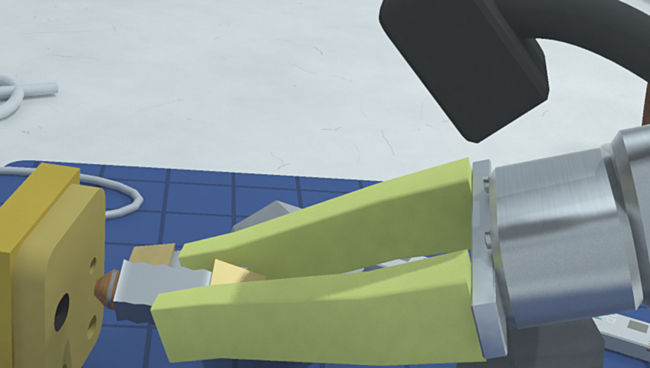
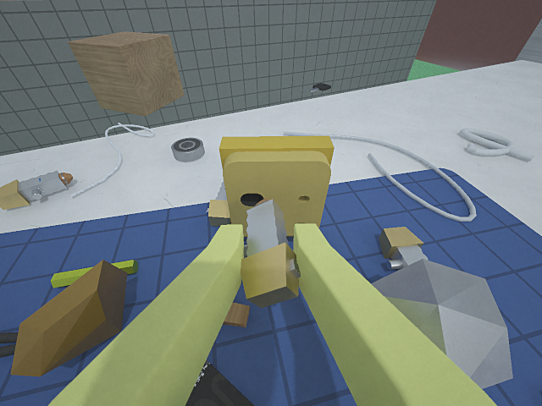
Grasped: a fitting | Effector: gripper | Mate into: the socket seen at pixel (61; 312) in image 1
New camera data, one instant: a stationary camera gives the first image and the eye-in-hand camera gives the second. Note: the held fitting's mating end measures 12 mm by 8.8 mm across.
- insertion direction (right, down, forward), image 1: [-0.99, -0.15, 0.07]
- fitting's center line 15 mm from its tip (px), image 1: x=147, y=293
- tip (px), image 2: x=264, y=201
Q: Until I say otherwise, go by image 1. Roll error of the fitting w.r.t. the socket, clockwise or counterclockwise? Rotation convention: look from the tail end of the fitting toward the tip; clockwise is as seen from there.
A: counterclockwise
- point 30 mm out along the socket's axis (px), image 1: x=163, y=328
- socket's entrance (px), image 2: x=252, y=199
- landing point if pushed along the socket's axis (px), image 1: x=69, y=283
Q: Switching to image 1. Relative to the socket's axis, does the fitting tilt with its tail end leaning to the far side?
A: yes
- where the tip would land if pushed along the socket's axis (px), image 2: x=264, y=191
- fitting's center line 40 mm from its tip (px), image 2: x=270, y=275
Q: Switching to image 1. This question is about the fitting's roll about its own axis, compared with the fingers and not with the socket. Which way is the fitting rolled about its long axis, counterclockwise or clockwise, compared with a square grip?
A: counterclockwise
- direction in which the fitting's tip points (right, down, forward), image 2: [-0.08, -0.69, 0.72]
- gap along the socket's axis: 8 mm
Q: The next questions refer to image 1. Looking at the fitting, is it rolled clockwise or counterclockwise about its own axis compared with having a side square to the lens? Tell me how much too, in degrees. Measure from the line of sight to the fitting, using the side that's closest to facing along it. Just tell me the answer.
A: clockwise, 30 deg
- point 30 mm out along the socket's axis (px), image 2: x=249, y=245
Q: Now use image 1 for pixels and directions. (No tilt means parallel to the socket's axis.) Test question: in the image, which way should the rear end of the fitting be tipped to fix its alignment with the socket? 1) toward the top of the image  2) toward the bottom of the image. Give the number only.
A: 2
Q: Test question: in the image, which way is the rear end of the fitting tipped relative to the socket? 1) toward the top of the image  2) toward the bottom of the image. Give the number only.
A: 1
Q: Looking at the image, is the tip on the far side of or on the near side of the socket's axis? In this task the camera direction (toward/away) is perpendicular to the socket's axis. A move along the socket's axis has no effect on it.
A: far side
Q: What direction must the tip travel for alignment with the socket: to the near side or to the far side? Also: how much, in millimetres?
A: near side, 3 mm
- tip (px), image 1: x=96, y=287
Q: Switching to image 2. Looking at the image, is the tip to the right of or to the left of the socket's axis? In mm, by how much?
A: right, 6 mm
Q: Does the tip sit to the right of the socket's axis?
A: yes
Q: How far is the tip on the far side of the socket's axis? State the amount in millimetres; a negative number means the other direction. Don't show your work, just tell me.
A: -6
